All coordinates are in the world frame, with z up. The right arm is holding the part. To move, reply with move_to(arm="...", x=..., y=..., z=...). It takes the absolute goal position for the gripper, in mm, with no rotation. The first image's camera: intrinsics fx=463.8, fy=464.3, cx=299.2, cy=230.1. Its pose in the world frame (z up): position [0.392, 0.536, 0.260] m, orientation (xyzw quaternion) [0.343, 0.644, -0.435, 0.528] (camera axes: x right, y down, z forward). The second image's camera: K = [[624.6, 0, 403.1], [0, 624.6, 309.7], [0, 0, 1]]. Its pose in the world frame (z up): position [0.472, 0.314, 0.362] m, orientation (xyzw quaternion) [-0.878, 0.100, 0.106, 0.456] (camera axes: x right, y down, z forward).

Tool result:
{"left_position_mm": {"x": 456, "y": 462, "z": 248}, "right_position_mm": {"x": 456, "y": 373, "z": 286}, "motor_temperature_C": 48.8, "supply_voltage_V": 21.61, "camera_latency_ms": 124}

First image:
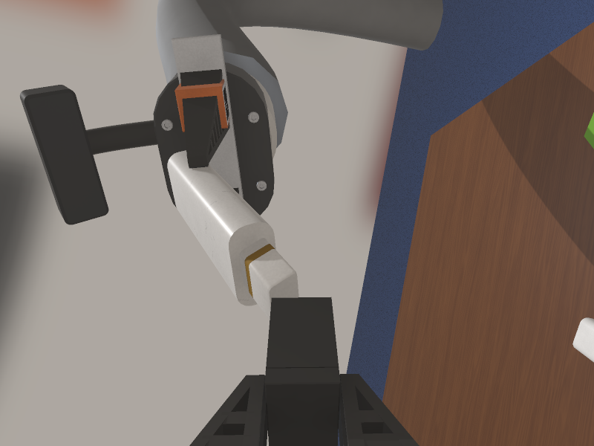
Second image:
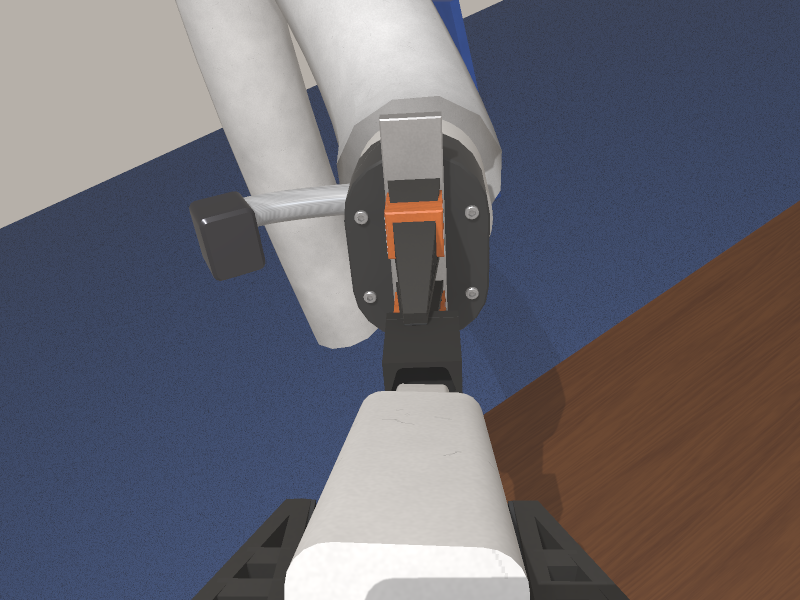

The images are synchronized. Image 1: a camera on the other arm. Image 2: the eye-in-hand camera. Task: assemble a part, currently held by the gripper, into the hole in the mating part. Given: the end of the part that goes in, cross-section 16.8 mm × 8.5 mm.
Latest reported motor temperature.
48.8 C

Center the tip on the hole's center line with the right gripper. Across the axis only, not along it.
move_to(arm="right", x=455, y=373, z=282)

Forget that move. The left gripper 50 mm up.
move_to(arm="left", x=456, y=462, z=298)
